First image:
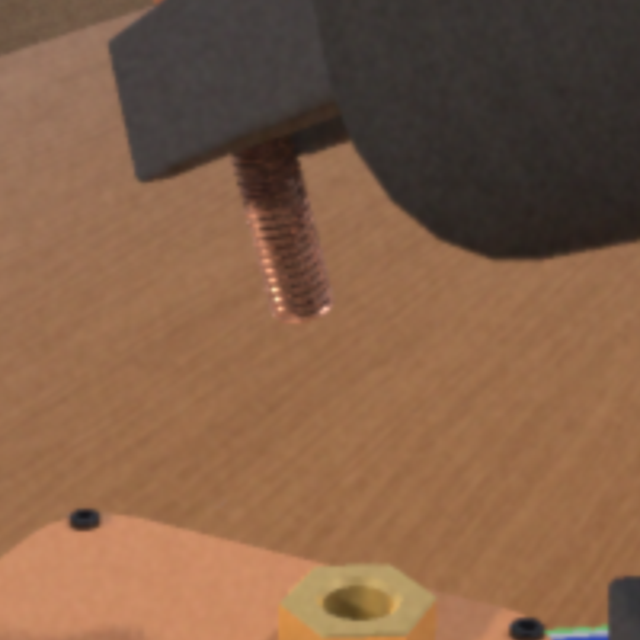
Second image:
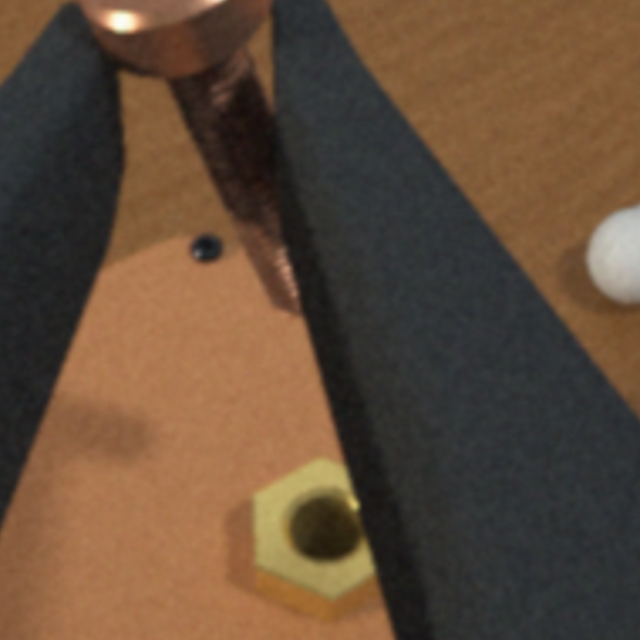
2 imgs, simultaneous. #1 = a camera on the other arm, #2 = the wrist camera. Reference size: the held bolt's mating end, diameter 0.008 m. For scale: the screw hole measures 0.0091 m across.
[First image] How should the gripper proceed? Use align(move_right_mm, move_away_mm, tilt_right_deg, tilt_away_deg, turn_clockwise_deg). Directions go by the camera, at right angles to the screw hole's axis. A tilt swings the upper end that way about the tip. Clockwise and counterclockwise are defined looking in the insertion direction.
align(7.2, -6.9, 13, 6, 0)
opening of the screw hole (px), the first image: [358, 598]
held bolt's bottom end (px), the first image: [303, 308]
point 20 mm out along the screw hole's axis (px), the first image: [361, 456]
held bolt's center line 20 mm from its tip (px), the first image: [265, 159]
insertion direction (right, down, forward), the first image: [-0.02, 0.91, 0.42]
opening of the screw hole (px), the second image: [326, 525]
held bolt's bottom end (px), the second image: [304, 289]
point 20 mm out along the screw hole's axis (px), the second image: [328, 446]
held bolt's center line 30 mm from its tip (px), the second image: [218, 91]
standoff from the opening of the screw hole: 36.5 mm
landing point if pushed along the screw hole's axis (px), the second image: [304, 457]
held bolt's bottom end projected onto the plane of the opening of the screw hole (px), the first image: [302, 570]
